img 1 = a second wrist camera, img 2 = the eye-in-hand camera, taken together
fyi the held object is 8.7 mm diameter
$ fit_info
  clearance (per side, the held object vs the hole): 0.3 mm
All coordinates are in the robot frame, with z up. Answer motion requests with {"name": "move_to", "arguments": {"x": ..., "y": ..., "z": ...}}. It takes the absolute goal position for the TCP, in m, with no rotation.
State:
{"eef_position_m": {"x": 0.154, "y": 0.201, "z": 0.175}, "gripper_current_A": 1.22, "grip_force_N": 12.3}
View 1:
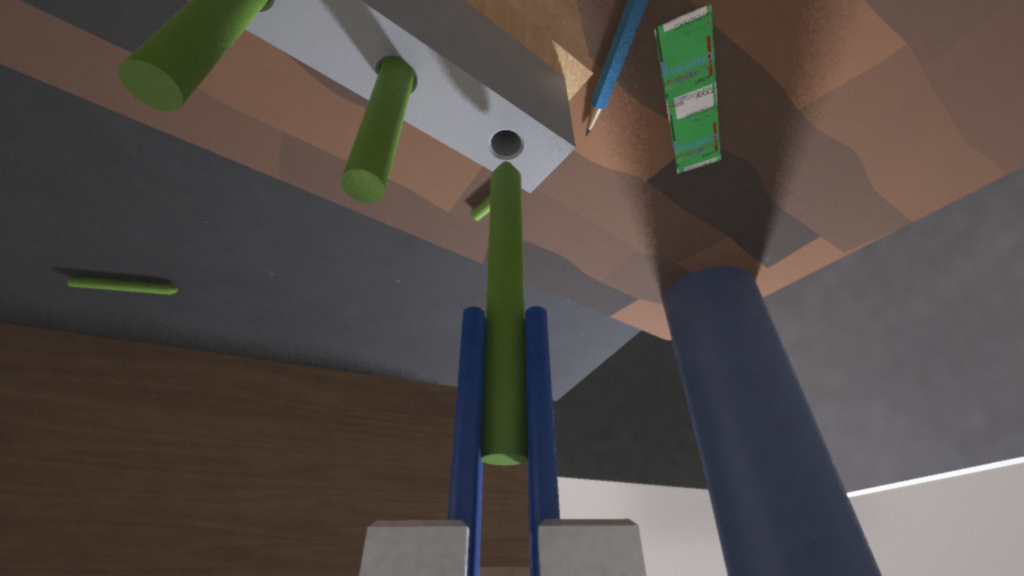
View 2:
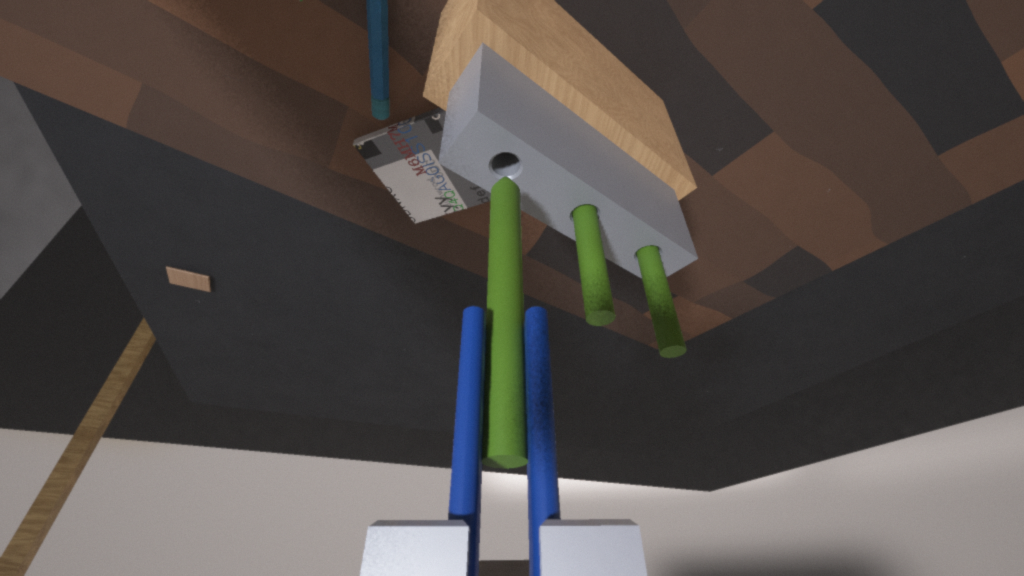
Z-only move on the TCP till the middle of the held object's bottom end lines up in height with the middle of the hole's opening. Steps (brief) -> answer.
Now at {"x": 0.154, "y": 0.201, "z": 0.175}
Move by {"x": 0.000, "y": 0.000, "z": -0.008}
x: 0.154 + 0.000 = 0.154
y: 0.201 + 0.000 = 0.201
z: 0.175 - 0.008 = 0.167
Final answer: {"name": "move_to", "arguments": {"x": 0.154, "y": 0.201, "z": 0.167}}
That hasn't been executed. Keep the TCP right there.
{"name": "move_to", "arguments": {"x": 0.154, "y": 0.201, "z": 0.175}}
